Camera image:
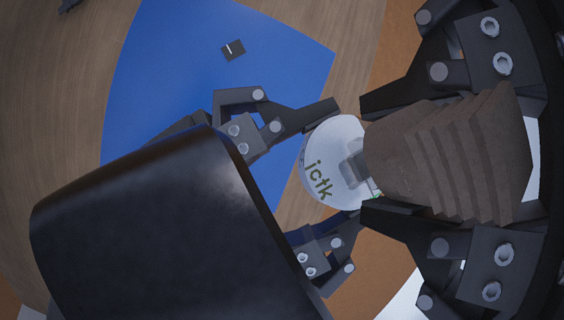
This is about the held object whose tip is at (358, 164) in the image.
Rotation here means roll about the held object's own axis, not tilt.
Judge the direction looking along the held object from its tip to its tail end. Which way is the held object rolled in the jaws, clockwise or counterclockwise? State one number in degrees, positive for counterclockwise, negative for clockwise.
-29

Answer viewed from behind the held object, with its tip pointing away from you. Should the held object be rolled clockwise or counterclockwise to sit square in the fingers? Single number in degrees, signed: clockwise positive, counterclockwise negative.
29

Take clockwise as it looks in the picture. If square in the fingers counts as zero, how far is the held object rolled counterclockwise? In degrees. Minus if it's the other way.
29
